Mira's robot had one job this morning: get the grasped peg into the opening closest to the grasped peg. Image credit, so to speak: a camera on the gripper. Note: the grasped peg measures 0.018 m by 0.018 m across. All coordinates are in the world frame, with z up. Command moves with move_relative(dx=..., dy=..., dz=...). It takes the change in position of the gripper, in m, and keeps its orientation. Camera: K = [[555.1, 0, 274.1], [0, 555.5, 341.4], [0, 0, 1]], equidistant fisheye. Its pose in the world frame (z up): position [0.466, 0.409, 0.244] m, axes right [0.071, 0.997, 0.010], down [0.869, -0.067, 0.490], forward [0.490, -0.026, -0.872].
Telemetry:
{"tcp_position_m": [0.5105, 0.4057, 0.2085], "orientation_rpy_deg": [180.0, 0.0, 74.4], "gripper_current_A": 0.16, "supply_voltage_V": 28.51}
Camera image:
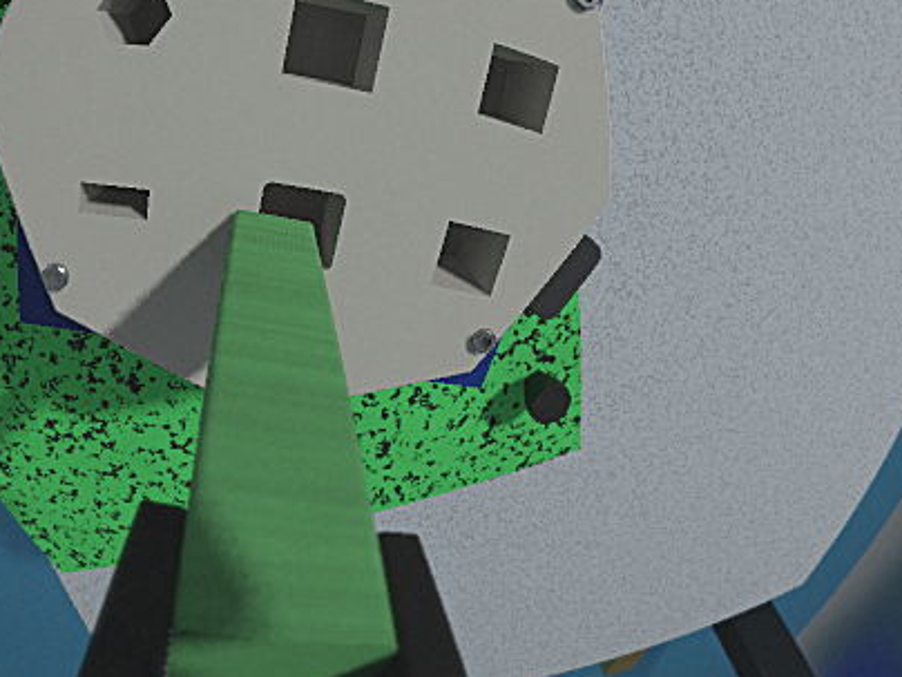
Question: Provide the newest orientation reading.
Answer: [180.0, 0.0, 74.4]
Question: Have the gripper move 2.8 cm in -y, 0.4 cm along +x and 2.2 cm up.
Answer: move_relative(dx=0.0040, dy=-0.0280, dz=0.0220)
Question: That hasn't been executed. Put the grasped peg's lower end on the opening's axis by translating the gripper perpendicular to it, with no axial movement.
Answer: move_relative(dx=-0.0050, dy=0.0075, dz=0.0000)
